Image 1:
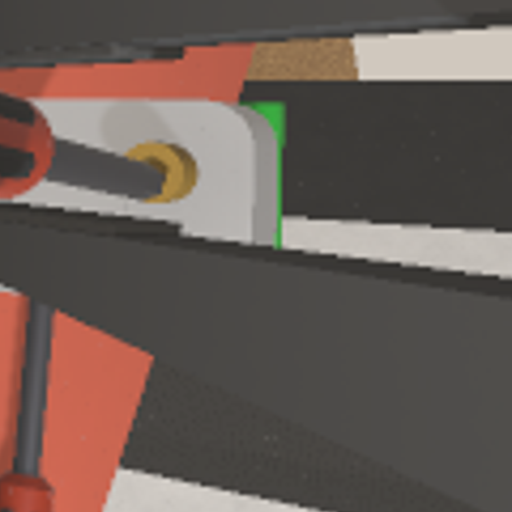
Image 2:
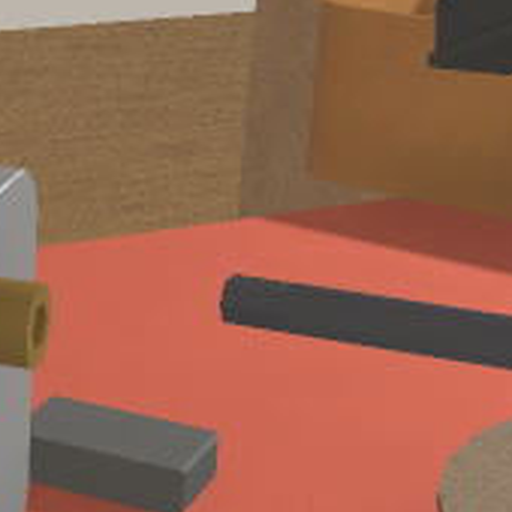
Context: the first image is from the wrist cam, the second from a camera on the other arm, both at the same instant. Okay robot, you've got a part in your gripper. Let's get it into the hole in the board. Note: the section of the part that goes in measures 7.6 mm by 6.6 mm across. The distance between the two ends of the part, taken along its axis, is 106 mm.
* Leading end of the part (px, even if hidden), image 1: (146, 182)
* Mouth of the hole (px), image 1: (150, 172)
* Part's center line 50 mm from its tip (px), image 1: (47, 157)
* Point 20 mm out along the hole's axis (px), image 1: (118, 173)
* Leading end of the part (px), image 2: (226, 297)
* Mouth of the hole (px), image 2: (39, 326)
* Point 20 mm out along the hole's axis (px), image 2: (165, 344)
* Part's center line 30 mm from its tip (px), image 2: (429, 329)
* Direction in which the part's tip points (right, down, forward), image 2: [-0.92, -0.18, 0.35]
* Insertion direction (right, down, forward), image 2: [-0.95, -0.15, 0.27]
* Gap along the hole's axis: 28.4 mm
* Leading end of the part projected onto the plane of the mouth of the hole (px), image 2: (43, 274)
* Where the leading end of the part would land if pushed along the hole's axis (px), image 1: (190, 180)
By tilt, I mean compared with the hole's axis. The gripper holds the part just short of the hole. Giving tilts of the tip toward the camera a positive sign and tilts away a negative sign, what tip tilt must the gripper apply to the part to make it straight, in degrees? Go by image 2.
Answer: +5.1°
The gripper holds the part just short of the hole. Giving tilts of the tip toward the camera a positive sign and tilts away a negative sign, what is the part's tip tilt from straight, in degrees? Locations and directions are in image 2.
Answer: -5.1°
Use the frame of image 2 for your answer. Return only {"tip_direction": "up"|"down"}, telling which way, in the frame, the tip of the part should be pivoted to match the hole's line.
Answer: {"tip_direction": "down"}
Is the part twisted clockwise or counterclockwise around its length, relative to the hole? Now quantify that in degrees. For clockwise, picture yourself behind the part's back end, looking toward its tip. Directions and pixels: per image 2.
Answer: Hard to tell from this view: probably between 20.0° clockwise and 8.0° counterclockwise. A closer look or another angle would help.
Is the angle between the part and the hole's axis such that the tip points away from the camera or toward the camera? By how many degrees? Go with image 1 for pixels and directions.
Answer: Away, 0.8°
